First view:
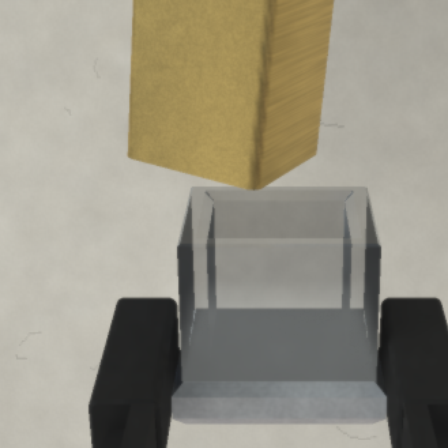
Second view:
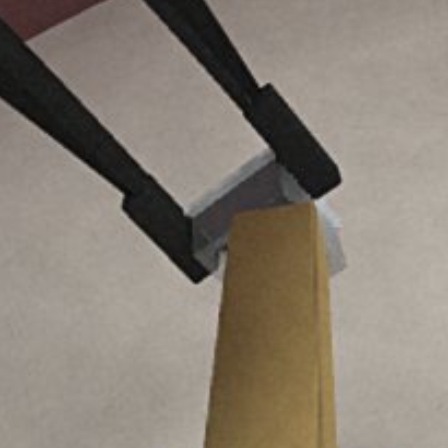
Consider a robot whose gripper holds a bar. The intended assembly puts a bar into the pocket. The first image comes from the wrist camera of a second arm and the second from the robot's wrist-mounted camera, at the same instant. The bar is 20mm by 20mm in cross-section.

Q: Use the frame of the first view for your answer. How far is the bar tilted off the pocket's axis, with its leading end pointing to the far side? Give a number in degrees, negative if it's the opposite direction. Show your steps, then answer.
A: If it were straight, the bar would be seen about 75° from end-on
It's seen about 71° from end-on
Its tail end leans 75 - 71 = 4° to the near side, so its leading end points to the far side
Final answer: 4
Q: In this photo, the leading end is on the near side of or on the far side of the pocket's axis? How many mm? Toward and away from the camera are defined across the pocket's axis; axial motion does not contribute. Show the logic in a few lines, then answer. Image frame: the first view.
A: The first view: leading end at (224, 154), pocket at (279, 212)
The second view: leading end at (280, 244), pocket at (271, 261)
Let g be the gap along the axis, d the offset away from the first view's camera, and s the offset to the right in the first view
s ≈ -7.7 mm
In the first view it looks 8.0 mm out along the axis: 0.95 g + 0.31 d + 0.01 s = 8.0
In the second view it looks -3.6 mm out along the axis: 0.51 g + 0.75 d + 0.42 s = -3.6
Solving: g = 11.1 mm, d = -8.1 mm
Final answer: 8.1 mm to the near side
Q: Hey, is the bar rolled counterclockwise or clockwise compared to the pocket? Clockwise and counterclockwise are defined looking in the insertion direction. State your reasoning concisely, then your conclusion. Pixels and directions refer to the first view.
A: Across its leading end, its midline runs from (161, 138) to (289, 171)
Matched to the pocket, that would run from (151, 147) to (296, 161)
So it's rolled about 26° clockwise
Final answer: Clockwise
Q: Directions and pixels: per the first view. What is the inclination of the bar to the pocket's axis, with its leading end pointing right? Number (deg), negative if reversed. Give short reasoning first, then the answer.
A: Leading end at (224, 154)
10 mm back along its center line: (229, 83)
If it were straight, that would be at (223, 81)
The difference has a component of 7.0 px right
At about 7.48 px/mm, that's 7.0 / 7.48 = 0.9 mm
Its tail end leans asin(0.9 / 10) = 5° that way, so its leading end points left
Final answer: -5
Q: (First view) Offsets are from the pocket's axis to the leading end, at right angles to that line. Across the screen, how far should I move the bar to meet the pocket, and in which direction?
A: 7.7 mm to the right
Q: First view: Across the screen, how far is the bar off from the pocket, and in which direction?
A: 7.7 mm to the left
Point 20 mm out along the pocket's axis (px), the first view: (279, 76)
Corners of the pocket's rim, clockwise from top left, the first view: (213, 192), (344, 192), (352, 235), (206, 235)
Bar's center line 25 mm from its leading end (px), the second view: (278, 301)
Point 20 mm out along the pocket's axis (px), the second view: (279, 303)
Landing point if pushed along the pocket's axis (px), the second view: (276, 222)
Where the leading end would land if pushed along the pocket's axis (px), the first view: (225, 230)
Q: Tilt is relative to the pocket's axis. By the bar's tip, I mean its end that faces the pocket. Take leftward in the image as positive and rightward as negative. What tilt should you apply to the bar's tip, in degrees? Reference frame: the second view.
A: 7°
